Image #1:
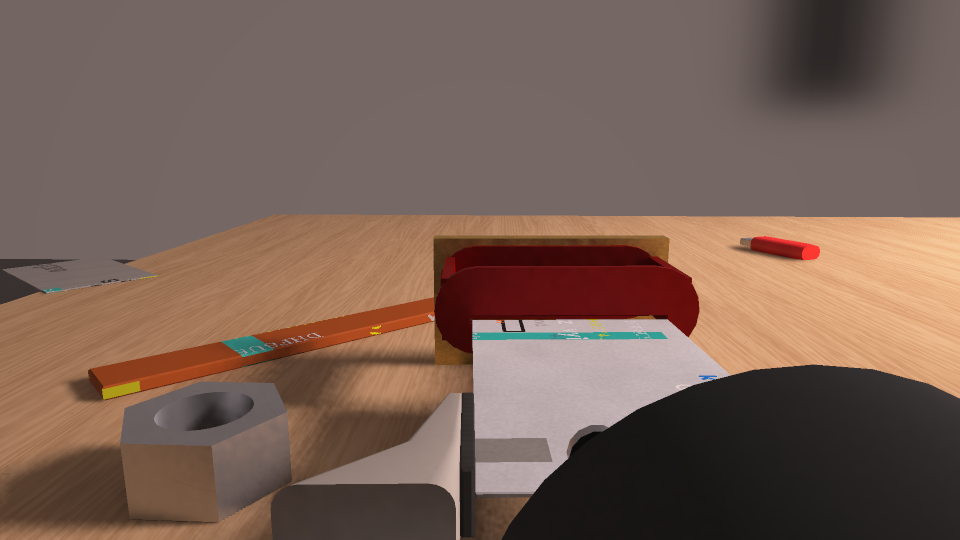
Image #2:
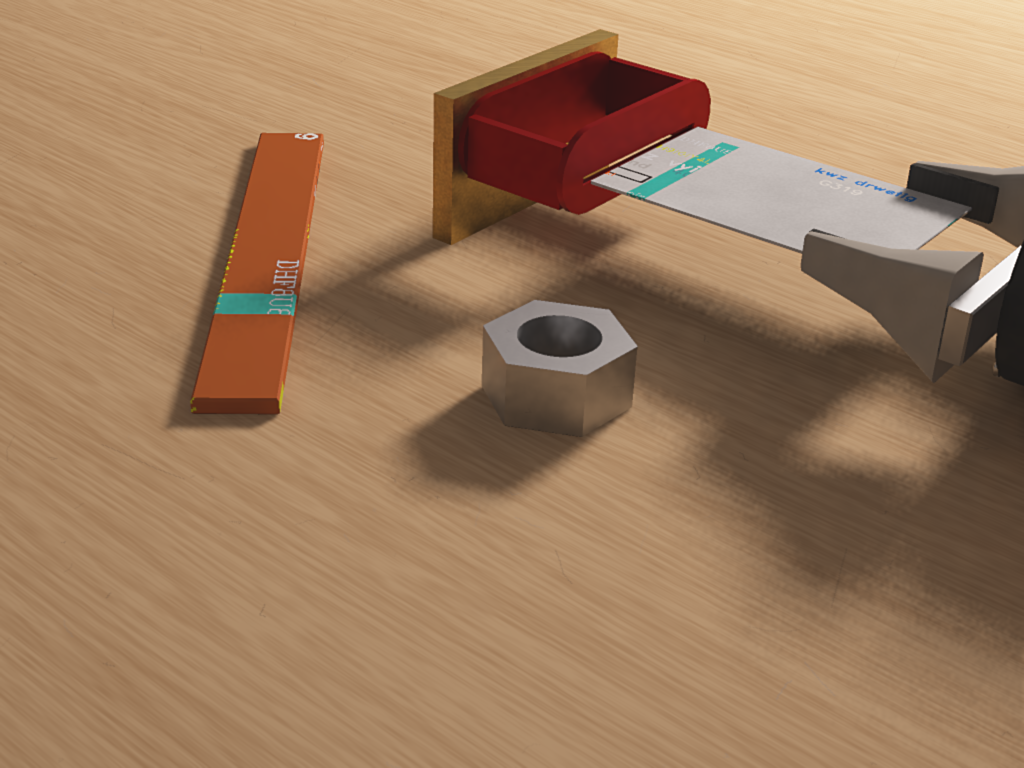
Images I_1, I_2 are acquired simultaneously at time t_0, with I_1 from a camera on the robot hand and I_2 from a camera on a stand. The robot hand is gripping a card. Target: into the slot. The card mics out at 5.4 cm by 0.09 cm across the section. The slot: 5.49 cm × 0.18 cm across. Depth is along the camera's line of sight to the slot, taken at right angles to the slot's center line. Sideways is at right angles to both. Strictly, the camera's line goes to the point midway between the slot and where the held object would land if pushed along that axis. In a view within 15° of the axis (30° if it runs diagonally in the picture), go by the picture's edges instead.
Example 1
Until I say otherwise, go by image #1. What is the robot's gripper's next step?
It's lined up and straight, so guide it straight in.
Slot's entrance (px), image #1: (568, 319)
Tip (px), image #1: (570, 321)
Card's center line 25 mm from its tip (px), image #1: (586, 350)
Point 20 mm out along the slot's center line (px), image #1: (581, 342)
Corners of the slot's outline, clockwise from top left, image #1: (472, 316), (664, 316), (664, 322), (472, 322)
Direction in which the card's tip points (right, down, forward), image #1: [-0.02, -0.20, 0.98]
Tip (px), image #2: (646, 153)
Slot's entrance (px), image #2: (641, 152)
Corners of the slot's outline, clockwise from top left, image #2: (585, 177), (692, 124), (692, 129), (585, 183)
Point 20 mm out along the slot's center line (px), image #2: (700, 171)
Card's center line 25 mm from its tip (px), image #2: (721, 177)
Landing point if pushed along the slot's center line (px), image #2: (641, 152)
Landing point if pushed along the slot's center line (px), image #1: (569, 319)
